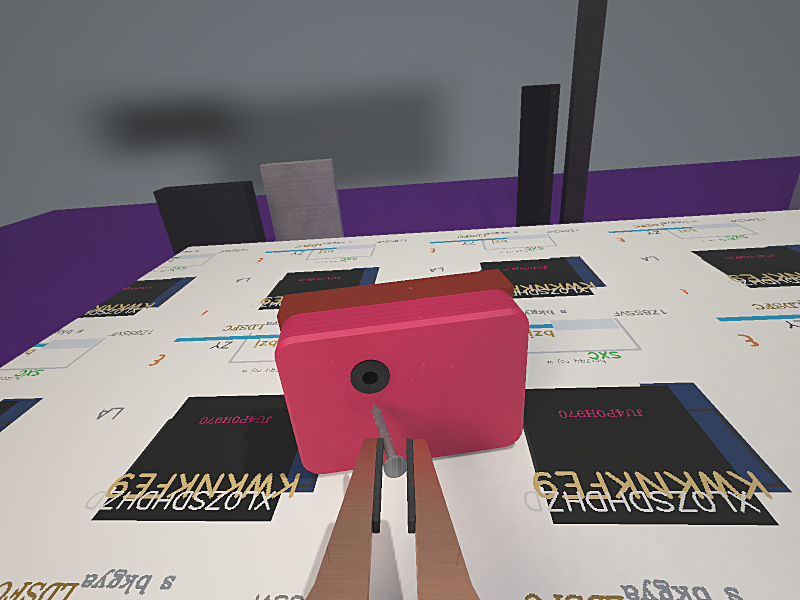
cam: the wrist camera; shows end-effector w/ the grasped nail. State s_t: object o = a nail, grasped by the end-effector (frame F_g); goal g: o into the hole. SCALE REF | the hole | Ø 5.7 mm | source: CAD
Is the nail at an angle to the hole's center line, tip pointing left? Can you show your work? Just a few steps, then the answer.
Tip at (374, 404)
30 mm back along its center line: (392, 459)
If it were straight, that would be at (379, 471)
The difference has a component of 14.2 px right
At about 3.42 px/mm, that's 14.2 / 3.42 = 4.2 mm
Its tail end leans asin(4.2 / 30) = 8° that way, so its tip points left
Answer: Yes
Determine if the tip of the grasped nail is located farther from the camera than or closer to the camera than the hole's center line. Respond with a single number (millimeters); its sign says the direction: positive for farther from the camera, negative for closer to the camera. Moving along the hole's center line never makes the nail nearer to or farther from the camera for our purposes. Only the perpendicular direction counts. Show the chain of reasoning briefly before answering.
Tip at (374, 404), hole at (370, 377)
Gap along the axis ≈ 2.2 mm
Pushed straight in, it lands at (373, 400)
Its miss has a component of 22.5 px farther from the camera
Scale that way ≈ 2.25 px/mm
Offset = 22.5 / 2.25 = 10.0 mm
Answer: 10.0
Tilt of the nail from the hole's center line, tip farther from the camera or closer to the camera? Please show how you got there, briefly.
If it were straight, the nail would be seen about 40° from end-on
It's seen about 34° from end-on
Its tail end leans 40 - 34 = 6° closer to the camera, so its tip points farther from the camera
Answer: Farther
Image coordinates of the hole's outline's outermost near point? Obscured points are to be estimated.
(369, 371)
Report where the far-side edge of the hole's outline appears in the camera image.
(370, 384)
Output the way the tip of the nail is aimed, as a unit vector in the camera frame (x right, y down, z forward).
[-0.24, -0.31, 0.92]
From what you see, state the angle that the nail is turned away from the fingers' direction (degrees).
16
